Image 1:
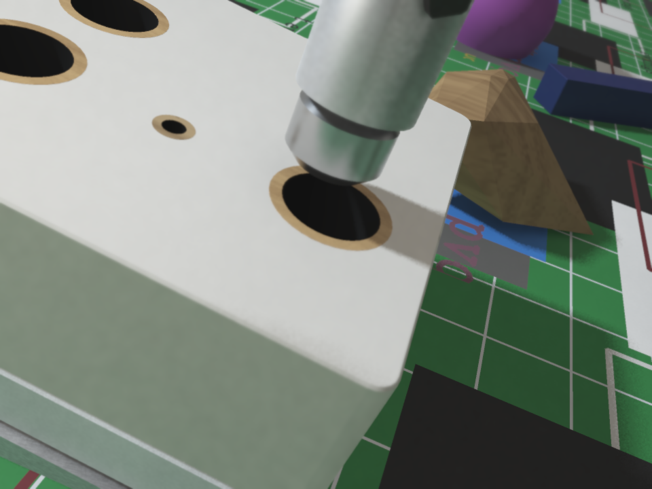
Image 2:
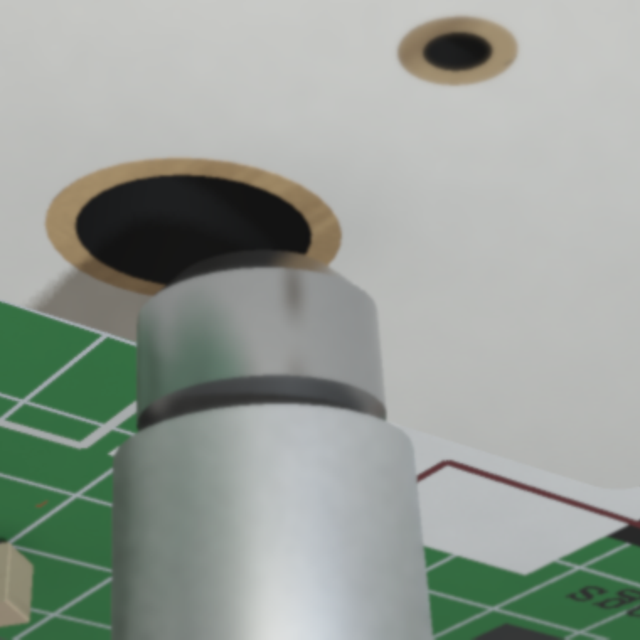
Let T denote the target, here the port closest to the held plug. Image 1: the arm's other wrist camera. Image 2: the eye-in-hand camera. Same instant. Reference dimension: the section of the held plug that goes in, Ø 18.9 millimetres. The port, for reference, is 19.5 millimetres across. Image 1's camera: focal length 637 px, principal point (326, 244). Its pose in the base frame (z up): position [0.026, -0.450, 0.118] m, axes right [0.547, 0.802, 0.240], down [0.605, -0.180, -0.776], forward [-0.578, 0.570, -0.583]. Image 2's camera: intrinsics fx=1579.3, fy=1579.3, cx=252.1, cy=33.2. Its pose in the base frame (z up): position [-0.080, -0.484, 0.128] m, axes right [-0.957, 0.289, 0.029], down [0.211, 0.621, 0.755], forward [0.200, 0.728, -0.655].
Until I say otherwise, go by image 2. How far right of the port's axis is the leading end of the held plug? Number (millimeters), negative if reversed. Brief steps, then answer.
Tip at (255, 287), port at (193, 234)
Gap along the axis ≈ 5.1 mm
Pushed straight in, it lands at (258, 230)
Its miss has a component of 64.2 px right
Scale that way ≈ 12.24 px/mm
Offset = 64.2 / 12.24 = 5.2 mm
Final answer: 5.2
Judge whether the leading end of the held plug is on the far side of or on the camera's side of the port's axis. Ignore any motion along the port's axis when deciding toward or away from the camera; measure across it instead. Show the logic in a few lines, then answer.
Image 2: tip at (255, 287), port at (193, 234)
Image 1: tip at (328, 165), port at (331, 205)
Let g be the gap along the axis, d the offset away from image 2's camera, and s the offset to the right in image 2
s ≈ 5.2 mm
In image 2 it looks 3.9 mm out along the axis: 0.88 g + 0.47 d - 0.01 s = 3.9
In image 1 it looks -3.6 mm across the axis (right is positive): 0.87 d - 0.49 s = -3.6
Solving: g = 5.1 mm, d = -1.2 mm
Final answer: Camera's side
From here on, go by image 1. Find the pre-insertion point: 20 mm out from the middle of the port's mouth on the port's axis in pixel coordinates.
(373, 113)
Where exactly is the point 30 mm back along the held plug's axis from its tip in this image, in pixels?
(393, 7)
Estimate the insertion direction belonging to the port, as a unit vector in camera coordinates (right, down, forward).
[-0.34, 0.73, 0.59]
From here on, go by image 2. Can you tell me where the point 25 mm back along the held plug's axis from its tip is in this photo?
(270, 612)
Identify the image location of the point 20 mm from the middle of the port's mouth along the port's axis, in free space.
(178, 471)
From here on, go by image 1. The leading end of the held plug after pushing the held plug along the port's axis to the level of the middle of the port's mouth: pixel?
(319, 187)
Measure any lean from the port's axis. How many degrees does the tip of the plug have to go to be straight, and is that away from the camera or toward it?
4°, away from the camera
